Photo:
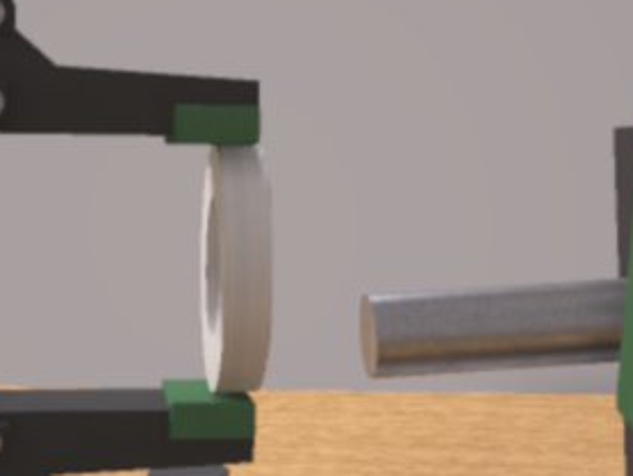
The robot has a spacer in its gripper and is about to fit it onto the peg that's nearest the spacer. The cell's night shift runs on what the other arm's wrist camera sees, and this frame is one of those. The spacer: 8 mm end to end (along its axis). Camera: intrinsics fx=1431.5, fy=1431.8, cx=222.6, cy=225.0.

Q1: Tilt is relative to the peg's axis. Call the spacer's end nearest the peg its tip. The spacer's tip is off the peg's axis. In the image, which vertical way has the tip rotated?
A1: Down
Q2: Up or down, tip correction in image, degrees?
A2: Up 4°
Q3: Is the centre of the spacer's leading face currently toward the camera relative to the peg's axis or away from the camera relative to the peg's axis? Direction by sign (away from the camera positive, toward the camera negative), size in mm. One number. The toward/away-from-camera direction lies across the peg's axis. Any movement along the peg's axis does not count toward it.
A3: -1.7
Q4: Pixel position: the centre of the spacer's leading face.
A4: (256, 268)
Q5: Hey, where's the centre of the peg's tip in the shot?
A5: (367, 336)
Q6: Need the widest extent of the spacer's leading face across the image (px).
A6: 245 px
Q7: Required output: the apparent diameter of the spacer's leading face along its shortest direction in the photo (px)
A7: 31 px
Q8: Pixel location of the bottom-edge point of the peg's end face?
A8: (370, 378)
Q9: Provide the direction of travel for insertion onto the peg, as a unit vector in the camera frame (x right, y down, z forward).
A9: [0.99, -0.06, 0.10]
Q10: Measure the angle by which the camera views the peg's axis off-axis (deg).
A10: 79 degrees
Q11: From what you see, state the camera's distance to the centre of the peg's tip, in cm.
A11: 26.6 cm
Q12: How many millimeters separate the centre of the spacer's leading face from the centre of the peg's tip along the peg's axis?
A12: 20.0 mm
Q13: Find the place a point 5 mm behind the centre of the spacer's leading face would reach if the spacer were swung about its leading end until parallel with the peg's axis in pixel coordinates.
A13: (229, 269)
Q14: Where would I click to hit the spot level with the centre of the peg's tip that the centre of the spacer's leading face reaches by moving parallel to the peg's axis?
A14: (364, 261)
